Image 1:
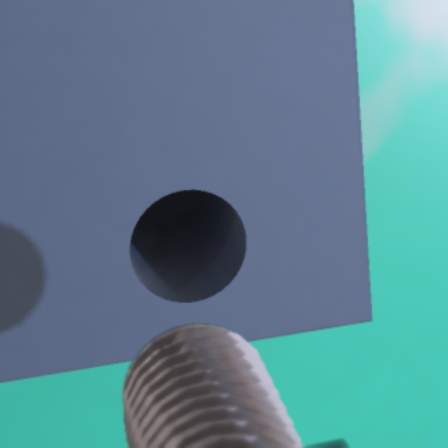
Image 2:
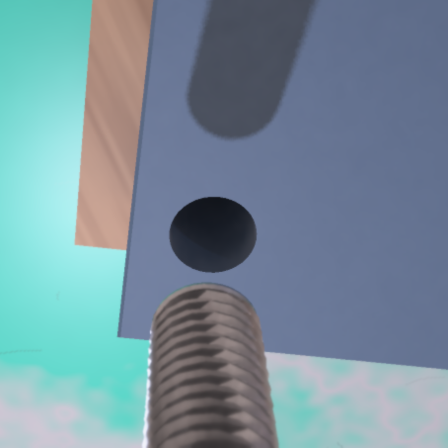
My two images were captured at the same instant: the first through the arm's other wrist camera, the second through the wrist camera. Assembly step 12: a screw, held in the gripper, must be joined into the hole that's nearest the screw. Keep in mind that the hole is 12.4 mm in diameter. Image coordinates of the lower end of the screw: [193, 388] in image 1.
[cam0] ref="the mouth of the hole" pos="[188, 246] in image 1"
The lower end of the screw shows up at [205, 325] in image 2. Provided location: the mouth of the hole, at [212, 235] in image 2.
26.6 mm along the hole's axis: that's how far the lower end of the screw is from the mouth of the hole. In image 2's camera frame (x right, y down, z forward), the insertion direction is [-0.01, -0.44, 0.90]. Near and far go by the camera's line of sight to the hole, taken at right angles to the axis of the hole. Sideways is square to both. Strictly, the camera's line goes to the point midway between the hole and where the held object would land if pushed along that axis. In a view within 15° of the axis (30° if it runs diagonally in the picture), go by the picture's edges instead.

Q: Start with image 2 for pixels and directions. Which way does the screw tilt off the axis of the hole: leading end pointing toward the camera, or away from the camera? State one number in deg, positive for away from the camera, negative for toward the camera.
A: 1

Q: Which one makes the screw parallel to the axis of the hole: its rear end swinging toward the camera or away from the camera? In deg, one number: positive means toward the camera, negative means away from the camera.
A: -1

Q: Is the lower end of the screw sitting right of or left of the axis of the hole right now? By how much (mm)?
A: left, 1.6 mm

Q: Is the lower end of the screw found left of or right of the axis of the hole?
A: left

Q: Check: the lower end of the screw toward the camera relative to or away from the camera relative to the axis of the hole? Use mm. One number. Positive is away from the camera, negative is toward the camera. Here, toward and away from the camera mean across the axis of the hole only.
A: -4.3

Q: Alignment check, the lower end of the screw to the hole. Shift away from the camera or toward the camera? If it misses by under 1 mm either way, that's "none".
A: away
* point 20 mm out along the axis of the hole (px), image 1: [224, 321]
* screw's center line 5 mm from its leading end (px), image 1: [203, 418]
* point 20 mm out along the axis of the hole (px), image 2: [219, 321]
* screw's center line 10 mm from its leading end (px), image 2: [208, 387]
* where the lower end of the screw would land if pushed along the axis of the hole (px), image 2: [200, 209]
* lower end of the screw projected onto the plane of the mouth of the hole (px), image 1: [153, 273]

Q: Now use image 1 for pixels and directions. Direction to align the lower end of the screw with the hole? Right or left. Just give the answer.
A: right
